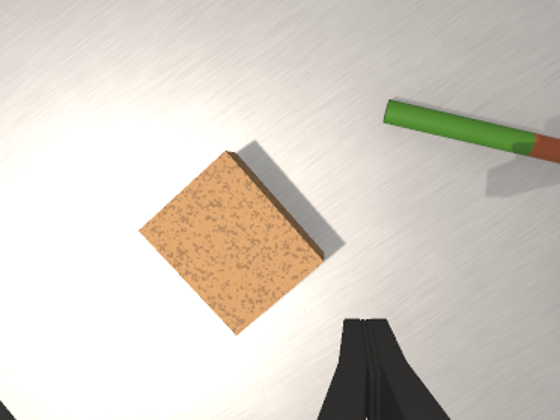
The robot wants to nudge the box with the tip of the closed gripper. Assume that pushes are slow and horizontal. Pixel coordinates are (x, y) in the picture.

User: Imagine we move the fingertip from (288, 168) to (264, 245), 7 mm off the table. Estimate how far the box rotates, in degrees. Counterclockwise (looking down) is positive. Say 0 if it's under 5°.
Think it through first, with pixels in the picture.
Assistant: In the picture, it goes mostly down.
The center of mass is at (236, 242).
The push's line passes right of the center of mass.
Pushing down, right of the center of mass, turns it clockwise.
Answer: -22
